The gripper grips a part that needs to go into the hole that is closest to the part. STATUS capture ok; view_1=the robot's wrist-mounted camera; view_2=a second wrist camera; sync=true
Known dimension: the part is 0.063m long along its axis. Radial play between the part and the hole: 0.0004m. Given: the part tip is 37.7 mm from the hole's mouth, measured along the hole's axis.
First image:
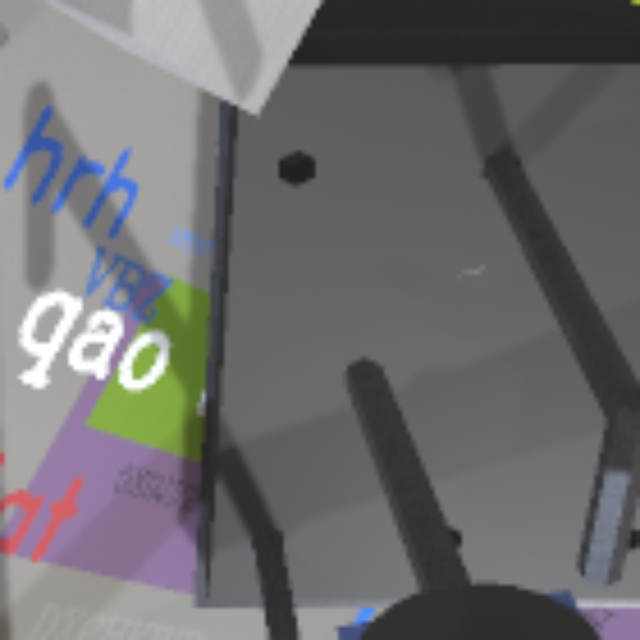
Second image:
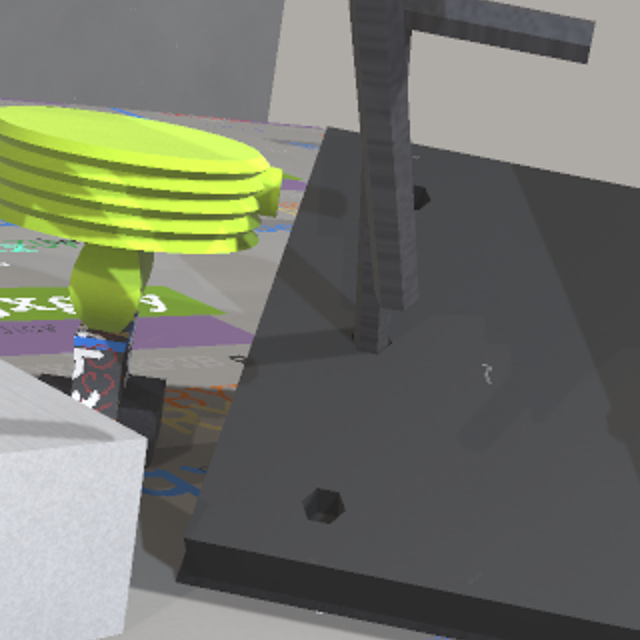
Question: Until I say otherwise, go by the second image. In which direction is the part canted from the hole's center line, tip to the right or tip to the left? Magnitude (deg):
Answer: right, 6°
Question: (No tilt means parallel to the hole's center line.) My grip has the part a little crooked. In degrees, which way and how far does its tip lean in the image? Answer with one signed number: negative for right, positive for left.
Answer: -6°
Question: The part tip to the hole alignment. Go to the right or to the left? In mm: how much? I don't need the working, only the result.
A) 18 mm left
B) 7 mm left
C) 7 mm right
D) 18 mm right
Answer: B
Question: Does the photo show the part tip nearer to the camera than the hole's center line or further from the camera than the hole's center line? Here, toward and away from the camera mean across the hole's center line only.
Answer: further
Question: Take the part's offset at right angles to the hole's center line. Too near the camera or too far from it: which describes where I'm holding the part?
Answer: Too far from it.
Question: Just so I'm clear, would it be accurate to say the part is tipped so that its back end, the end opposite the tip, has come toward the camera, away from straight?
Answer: No
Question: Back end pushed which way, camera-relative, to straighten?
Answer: Toward the camera.
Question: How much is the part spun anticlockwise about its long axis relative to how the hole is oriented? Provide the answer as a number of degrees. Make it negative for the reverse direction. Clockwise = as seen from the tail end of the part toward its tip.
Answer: 0
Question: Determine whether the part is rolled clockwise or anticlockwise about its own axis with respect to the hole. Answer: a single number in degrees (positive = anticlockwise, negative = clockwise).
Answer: 0
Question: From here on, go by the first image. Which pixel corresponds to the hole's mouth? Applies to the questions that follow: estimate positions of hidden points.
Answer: (297, 168)
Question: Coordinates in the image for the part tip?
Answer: (363, 373)
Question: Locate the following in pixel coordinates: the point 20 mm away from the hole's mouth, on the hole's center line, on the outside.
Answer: (318, 245)
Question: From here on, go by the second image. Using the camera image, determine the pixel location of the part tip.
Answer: (397, 297)
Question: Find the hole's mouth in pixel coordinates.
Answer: (323, 506)
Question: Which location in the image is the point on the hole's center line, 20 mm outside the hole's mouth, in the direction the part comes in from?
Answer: (325, 409)
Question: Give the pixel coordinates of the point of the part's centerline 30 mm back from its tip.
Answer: (379, 60)
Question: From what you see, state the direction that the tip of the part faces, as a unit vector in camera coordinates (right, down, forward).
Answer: [0.00, 0.60, 0.80]
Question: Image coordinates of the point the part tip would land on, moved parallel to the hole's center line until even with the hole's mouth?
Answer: (381, 496)
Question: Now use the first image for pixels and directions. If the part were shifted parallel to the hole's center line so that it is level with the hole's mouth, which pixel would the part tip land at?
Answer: (316, 211)
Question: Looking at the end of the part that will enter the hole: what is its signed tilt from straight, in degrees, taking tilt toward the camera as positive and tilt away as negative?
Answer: -6°
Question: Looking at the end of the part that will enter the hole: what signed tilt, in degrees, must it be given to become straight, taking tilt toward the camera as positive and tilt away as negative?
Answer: 6°
